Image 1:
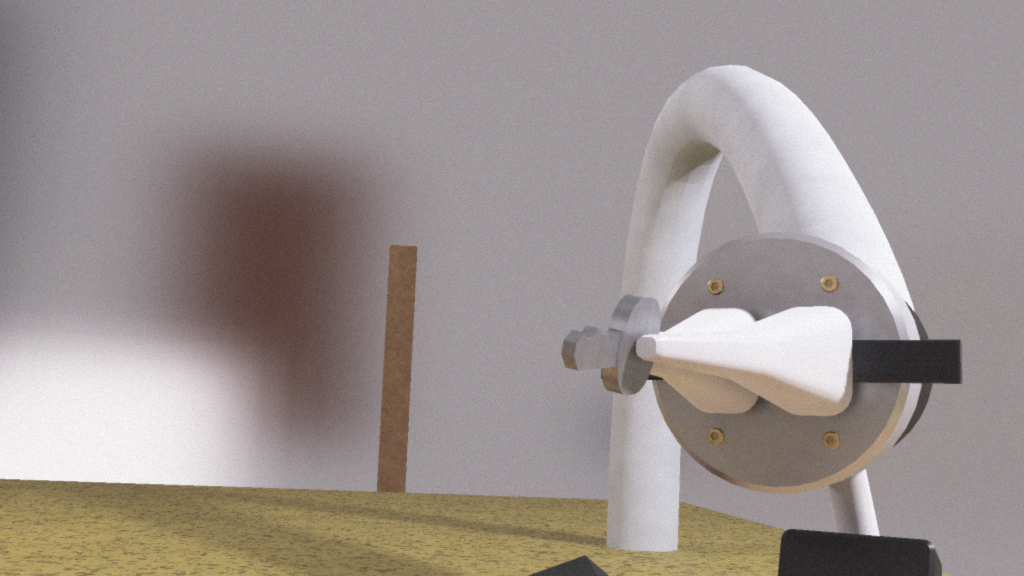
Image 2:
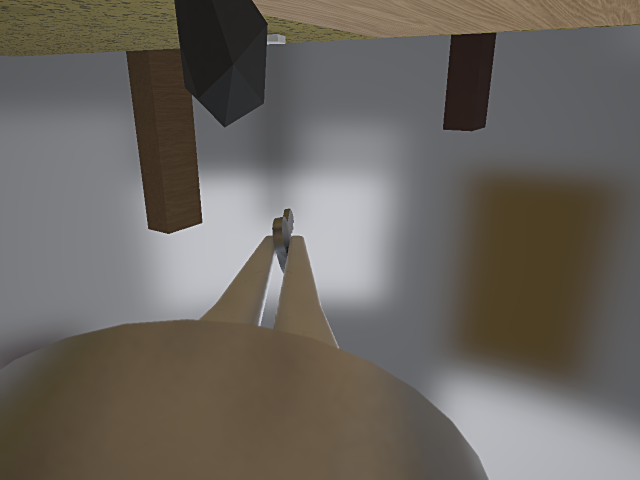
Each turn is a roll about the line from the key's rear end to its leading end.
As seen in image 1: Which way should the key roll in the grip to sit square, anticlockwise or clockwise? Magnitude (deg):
anticlockwise, 12°
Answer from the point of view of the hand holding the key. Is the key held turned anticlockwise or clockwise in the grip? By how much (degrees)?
anticlockwise, 12°
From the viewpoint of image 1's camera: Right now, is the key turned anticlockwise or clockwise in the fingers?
clockwise
